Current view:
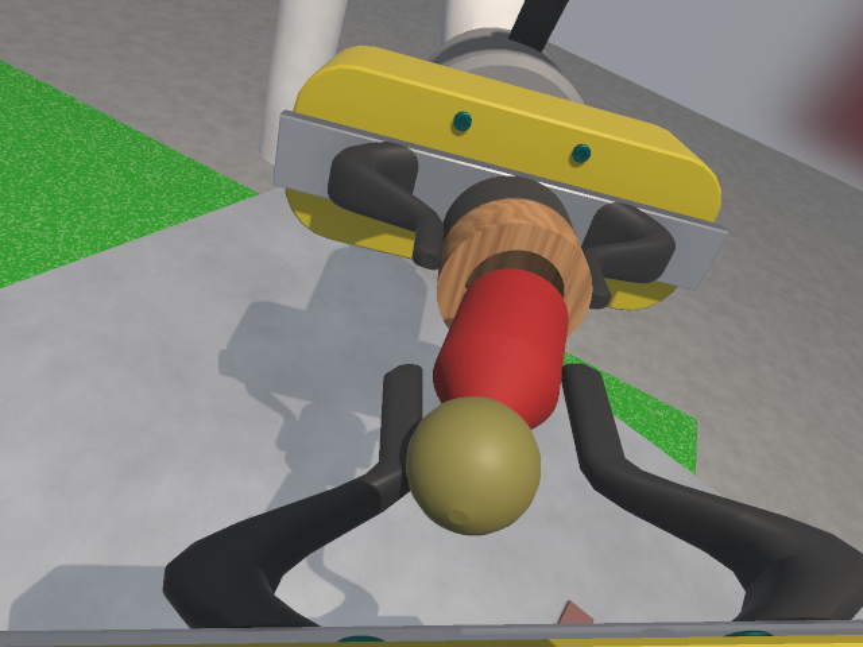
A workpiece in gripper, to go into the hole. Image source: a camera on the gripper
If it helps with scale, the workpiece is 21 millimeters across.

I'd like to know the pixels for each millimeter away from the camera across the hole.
4.0
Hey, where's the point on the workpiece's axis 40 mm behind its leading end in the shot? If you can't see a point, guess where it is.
[472, 464]
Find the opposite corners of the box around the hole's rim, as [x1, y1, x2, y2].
[464, 250, 564, 336]
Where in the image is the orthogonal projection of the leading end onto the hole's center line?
[518, 326]
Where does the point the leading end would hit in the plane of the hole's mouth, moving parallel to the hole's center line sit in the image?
[509, 284]
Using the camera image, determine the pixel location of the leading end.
[513, 315]
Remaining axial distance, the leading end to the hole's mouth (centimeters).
1.2 cm
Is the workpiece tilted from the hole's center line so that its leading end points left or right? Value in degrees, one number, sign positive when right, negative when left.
12
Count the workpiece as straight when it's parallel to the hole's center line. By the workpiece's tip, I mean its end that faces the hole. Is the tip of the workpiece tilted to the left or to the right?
The tip is tilted to the right.
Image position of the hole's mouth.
[513, 295]
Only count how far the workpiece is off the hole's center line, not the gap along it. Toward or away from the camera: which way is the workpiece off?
Toward the camera
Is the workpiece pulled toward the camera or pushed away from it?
pulled
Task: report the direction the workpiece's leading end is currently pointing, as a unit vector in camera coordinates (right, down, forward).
[0.25, -0.53, 0.81]
